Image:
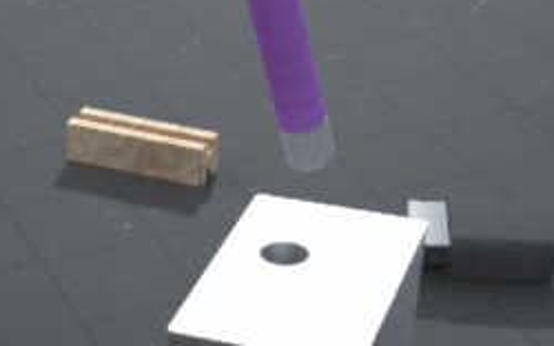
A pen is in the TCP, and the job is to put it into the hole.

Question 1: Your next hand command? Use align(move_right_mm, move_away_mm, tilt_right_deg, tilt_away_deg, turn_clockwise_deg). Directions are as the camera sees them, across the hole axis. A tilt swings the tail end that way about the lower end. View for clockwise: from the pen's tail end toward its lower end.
align(-4.2, 9.2, 16, 6, 0)
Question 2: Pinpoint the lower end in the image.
(312, 159)
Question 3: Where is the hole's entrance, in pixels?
(284, 253)
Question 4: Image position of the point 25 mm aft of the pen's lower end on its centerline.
(283, 44)
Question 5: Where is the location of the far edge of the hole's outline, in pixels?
(285, 240)
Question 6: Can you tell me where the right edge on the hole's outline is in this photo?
(310, 254)
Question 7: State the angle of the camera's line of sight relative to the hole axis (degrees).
60°
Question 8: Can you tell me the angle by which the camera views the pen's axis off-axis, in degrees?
59°
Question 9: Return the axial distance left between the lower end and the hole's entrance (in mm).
26.1 mm
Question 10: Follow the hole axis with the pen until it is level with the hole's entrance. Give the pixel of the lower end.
(303, 276)
